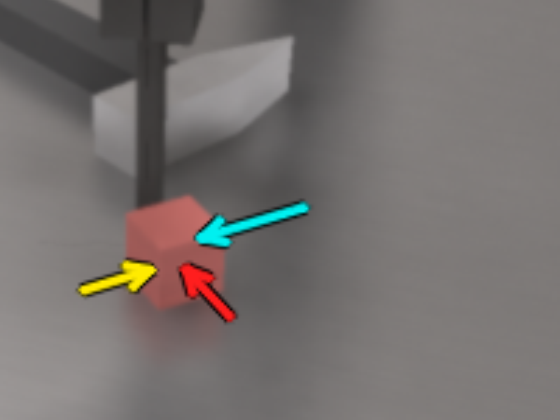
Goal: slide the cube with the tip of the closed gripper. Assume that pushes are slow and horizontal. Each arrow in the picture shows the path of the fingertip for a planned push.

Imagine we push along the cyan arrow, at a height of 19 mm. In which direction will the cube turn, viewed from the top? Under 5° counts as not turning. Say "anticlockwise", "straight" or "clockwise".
clockwise
